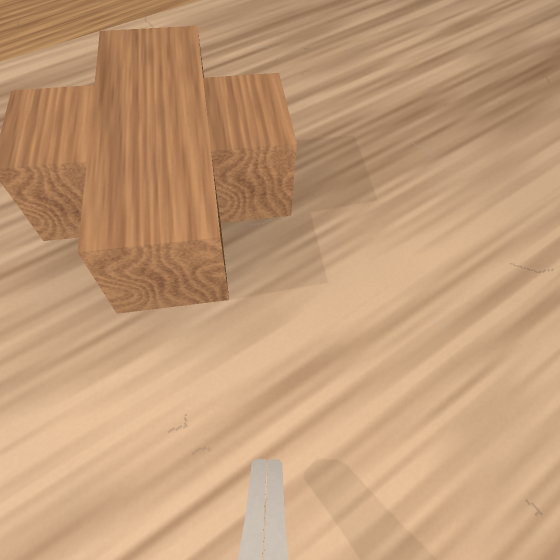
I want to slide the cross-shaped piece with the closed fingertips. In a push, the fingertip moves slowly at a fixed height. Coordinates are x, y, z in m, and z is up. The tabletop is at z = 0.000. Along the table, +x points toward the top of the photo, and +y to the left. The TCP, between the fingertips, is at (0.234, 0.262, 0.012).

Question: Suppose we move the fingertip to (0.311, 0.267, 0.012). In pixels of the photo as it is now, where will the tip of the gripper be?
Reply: (253, 161)

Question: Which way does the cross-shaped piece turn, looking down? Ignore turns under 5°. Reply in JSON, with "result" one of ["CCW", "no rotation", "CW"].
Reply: {"result": "CCW"}
